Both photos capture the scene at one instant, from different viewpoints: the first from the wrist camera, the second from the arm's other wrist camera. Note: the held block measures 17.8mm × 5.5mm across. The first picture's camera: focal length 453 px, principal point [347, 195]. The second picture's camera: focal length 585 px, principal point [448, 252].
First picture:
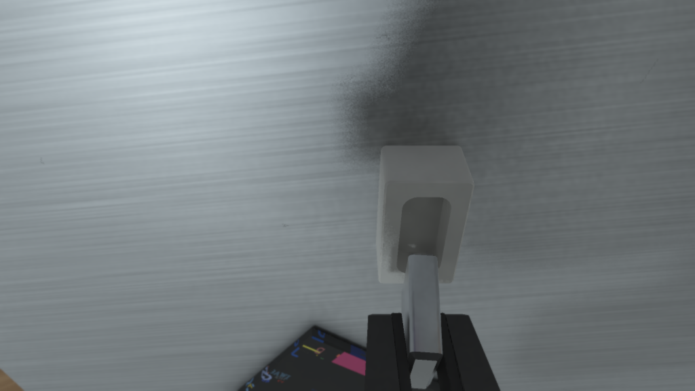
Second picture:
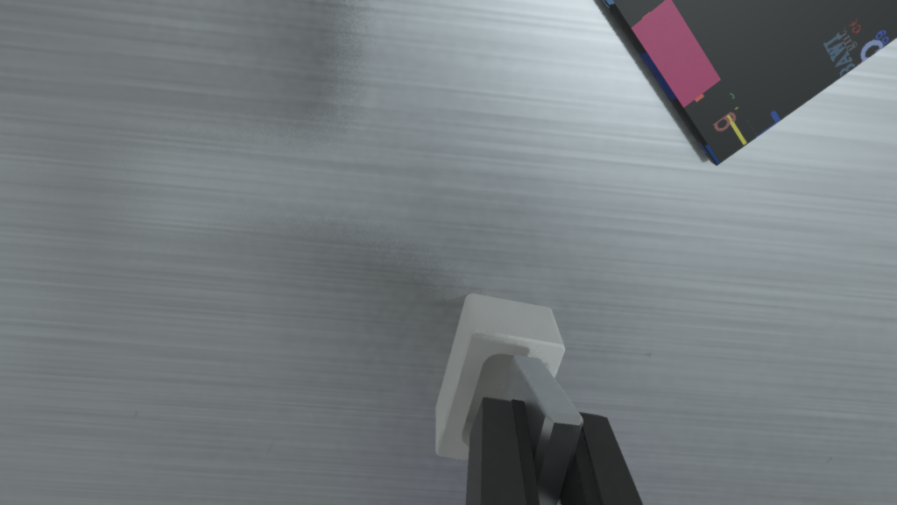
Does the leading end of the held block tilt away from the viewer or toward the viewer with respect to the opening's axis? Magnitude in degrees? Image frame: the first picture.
11.7° toward
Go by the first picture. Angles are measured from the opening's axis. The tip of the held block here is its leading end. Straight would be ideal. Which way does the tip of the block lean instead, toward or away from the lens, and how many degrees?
Toward the lens, 11.7°
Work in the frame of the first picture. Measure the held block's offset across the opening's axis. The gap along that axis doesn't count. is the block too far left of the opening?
yes
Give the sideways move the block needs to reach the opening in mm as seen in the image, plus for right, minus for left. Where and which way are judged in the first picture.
+2.1 mm
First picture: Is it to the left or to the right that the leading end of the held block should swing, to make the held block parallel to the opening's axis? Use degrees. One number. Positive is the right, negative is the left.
-6.9
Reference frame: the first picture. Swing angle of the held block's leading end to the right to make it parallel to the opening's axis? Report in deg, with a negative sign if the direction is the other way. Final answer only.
-6.9
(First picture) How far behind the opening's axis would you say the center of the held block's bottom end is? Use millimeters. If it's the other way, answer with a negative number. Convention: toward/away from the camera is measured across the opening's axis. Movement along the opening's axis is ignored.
4.8
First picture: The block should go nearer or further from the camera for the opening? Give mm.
Nearer, 4.8 mm.
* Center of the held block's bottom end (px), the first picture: [418, 273]
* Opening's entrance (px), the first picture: [422, 238]
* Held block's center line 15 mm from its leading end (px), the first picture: [419, 345]
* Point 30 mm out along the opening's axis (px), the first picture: [447, 372]
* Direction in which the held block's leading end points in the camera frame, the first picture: [0.07, -0.78, 0.62]
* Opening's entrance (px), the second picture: [497, 404]
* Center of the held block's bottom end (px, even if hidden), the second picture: [514, 402]
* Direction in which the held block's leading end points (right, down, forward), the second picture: [-0.15, -0.24, 0.96]
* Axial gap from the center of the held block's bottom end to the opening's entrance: 5.1 mm
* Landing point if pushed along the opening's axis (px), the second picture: [510, 383]
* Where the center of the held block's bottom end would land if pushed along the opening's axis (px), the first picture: [415, 255]
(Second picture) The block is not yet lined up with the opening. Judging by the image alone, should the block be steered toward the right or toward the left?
Toward the left
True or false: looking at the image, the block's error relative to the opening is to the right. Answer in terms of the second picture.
True
